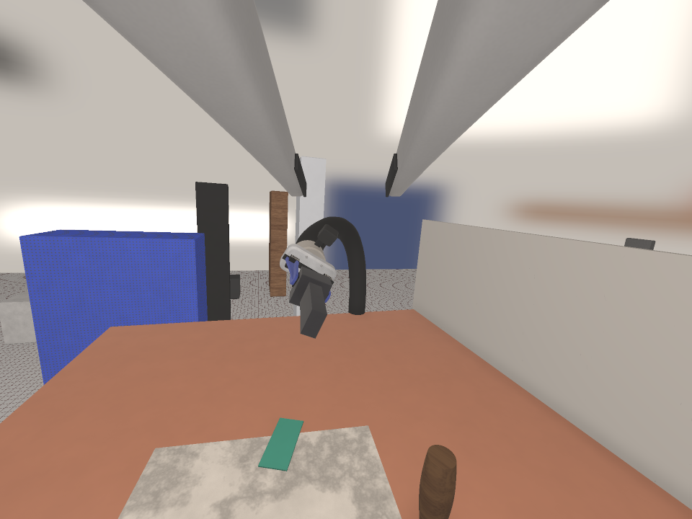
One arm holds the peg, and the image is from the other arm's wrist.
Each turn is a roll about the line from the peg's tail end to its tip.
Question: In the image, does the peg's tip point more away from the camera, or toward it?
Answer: toward

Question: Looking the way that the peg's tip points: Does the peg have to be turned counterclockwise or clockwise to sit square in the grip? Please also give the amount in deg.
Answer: counterclockwise, 8°

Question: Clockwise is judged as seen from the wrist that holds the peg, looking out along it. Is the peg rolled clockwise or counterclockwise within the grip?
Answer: clockwise

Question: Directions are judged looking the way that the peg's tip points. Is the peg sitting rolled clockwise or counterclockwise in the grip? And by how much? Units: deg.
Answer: clockwise, 8°
